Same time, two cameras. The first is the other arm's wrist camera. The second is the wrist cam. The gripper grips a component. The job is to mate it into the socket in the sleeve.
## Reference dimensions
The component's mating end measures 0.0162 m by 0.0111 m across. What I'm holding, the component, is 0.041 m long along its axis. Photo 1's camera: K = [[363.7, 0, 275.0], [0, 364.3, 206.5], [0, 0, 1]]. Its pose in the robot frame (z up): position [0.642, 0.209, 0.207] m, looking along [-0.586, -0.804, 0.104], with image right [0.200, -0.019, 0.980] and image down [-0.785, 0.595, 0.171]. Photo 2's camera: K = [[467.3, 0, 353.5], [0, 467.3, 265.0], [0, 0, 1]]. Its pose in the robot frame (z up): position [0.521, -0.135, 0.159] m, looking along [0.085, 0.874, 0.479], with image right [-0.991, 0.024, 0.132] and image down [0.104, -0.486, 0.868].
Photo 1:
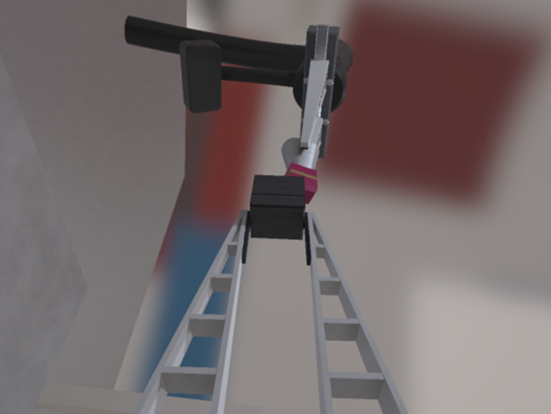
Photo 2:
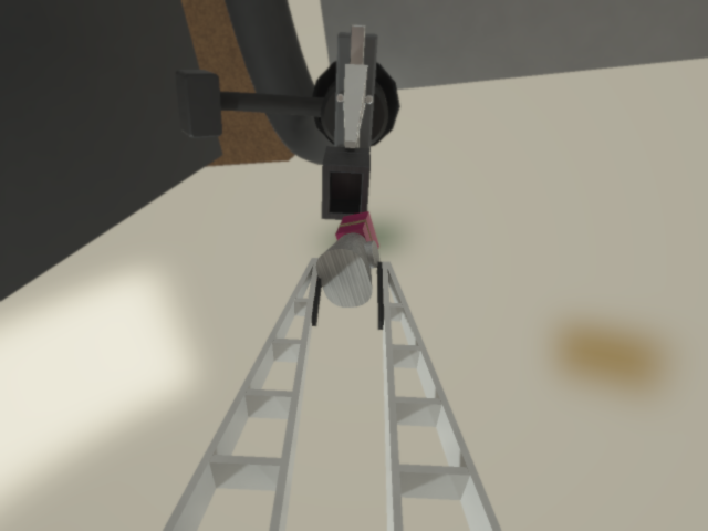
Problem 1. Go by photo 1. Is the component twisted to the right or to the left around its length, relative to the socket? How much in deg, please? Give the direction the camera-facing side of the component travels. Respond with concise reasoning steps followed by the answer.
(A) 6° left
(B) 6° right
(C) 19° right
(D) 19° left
Across its tip, its midline runs from [288, 191] to [311, 198]
Matched to the socket, that would run from [287, 194] to [312, 195]
So it's rolled about 19° to the right
So: C
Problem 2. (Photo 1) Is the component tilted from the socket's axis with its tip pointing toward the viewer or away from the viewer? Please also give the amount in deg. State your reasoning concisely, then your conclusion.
Tip at [300, 195]
30 mm back along its center line: [300, 161]
If it were straight, that would be at [299, 167]
The difference has a component of 6.4 px toward the viewer
At about 1.43 px/mm, that's 6.4 / 1.43 = 4.5 mm
Its rear end leans asin(4.5 / 30) = 9° that way, so its tip points away from the viewer
So: 9° away
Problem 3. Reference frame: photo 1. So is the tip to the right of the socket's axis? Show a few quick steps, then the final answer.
Tip at [300, 195], socket at [278, 191]
Gap along the axis ≈ 9.2 mm
Pushed straight in, it lands at [300, 205]
Its miss has a component of 21.8 px to the right
Scale that way ≈ 1.91 px/mm
Offset = 21.8 / 1.91 = 11.4 mm
So: yes
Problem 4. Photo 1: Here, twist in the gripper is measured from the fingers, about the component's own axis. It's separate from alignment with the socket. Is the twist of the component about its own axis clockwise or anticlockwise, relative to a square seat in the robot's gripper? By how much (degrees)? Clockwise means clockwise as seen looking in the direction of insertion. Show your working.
Across its tip, its midline runs from [288, 191] to [311, 198]
Square in the fingers, that would run from [287, 194] to [312, 195]
So it's rolled about 19° anticlockwise
So: 19° anticlockwise
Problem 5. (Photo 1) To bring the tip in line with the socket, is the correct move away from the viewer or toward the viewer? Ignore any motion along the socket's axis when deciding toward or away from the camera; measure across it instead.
toward
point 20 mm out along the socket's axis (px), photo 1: [280, 171]
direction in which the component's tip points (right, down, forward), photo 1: [-0.05, 0.70, -0.71]
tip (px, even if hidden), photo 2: [362, 229]
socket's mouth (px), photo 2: [345, 193]
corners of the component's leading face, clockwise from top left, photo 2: [346, 216], [368, 211], [377, 241], [356, 245]
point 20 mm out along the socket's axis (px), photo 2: [343, 213]
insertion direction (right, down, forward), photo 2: [0.02, -0.51, 0.86]
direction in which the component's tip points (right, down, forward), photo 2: [0.17, -0.50, 0.85]
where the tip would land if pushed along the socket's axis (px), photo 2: [362, 219]
